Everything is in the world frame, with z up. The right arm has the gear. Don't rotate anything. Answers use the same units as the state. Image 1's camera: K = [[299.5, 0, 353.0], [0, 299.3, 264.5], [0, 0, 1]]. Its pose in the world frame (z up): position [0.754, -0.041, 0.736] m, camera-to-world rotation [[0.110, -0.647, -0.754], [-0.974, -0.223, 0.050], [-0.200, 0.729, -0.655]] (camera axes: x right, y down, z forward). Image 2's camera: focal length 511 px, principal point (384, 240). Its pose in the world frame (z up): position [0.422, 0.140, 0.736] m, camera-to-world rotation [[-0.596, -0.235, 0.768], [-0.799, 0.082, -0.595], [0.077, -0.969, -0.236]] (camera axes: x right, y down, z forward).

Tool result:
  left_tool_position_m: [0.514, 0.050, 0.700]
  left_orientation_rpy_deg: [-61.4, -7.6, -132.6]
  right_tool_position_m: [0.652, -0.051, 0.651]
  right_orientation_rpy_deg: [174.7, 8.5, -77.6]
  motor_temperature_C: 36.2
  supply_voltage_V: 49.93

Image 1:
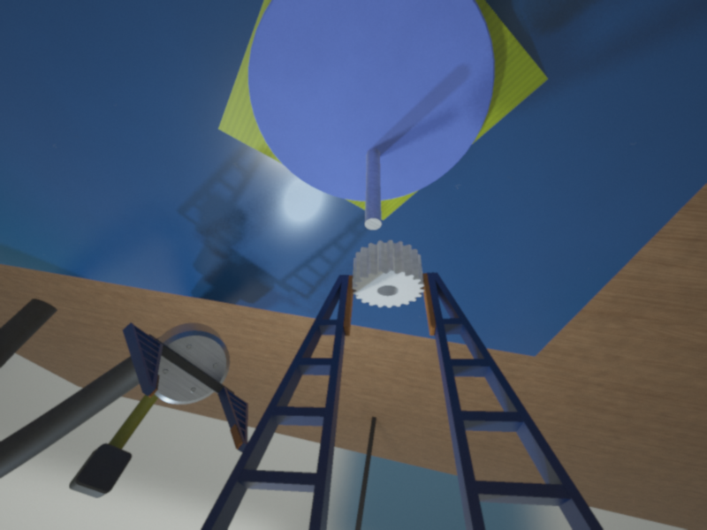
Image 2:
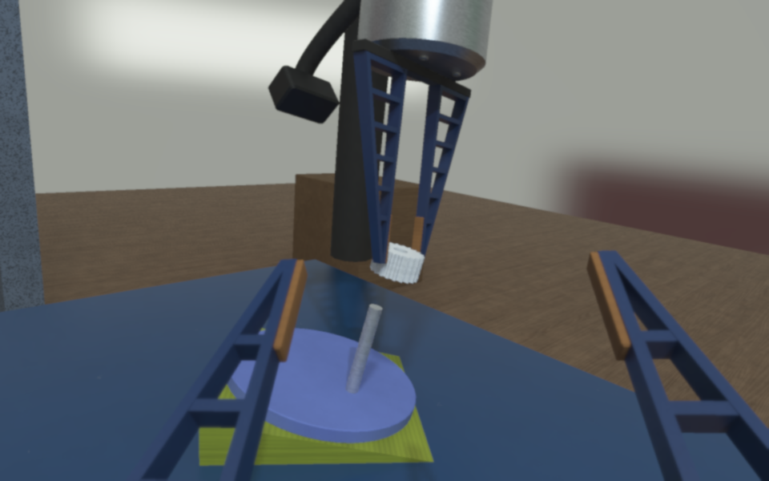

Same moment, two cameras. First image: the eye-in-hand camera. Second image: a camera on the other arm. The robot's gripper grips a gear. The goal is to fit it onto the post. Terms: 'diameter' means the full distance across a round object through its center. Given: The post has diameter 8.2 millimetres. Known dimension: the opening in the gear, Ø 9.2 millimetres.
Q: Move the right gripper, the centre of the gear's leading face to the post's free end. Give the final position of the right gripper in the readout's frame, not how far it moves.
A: [0.654, -0.041, 0.630]
